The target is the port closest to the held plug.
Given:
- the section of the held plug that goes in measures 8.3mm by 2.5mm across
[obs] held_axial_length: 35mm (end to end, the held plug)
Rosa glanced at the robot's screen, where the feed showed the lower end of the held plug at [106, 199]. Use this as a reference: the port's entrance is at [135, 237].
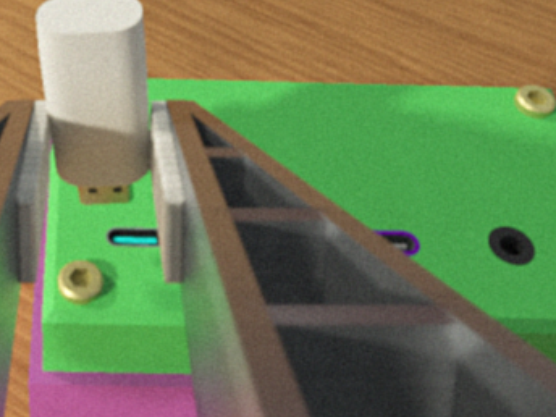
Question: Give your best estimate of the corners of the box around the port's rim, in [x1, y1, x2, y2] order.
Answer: [108, 228, 163, 245]
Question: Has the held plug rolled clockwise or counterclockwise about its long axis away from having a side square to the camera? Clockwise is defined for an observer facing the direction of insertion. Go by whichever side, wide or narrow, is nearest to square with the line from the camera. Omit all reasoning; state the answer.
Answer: Clockwise
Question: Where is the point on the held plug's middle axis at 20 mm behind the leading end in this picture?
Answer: [97, 100]
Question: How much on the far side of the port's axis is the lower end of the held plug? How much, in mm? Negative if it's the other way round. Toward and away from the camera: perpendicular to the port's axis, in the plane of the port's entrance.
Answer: 0.4
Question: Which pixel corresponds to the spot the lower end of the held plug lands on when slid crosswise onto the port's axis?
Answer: [138, 203]
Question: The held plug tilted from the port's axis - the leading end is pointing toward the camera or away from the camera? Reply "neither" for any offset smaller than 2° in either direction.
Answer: Toward
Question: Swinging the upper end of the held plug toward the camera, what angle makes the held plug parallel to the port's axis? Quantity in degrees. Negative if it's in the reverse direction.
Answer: 6
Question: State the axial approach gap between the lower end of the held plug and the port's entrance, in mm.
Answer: 8.8 mm
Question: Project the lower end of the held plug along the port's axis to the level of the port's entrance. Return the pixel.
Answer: [104, 232]
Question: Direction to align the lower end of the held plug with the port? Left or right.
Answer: Right
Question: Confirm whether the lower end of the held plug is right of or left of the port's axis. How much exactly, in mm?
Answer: Left, 4.9 mm
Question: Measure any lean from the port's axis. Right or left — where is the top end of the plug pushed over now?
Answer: It is pushed over to the left.
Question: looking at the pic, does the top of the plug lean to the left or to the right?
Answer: left
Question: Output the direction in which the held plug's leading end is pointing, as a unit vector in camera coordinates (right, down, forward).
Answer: [0.07, 0.79, 0.61]
